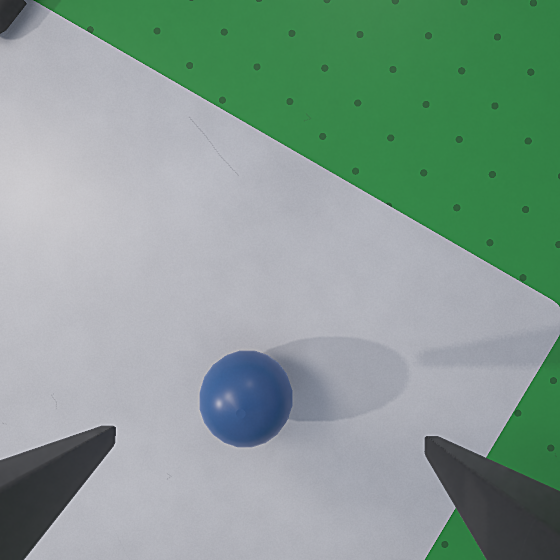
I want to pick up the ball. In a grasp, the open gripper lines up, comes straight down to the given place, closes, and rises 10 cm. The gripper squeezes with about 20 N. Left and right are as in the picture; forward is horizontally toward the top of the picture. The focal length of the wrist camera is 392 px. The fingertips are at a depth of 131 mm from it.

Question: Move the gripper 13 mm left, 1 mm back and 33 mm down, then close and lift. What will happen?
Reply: It slips out of the fingers as they lift.
